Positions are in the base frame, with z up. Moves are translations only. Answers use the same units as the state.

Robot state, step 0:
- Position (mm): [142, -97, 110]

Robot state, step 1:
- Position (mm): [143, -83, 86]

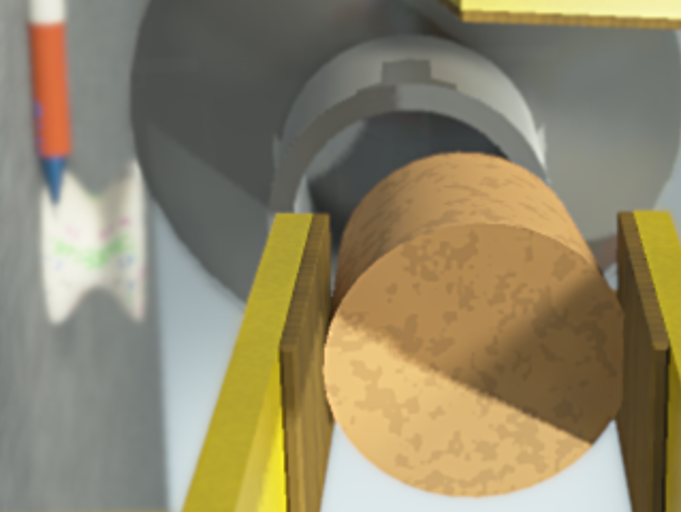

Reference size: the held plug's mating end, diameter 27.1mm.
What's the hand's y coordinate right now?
-83

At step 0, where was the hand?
[142, -97, 110]

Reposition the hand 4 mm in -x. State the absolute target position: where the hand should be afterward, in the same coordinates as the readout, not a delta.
[139, -83, 86]
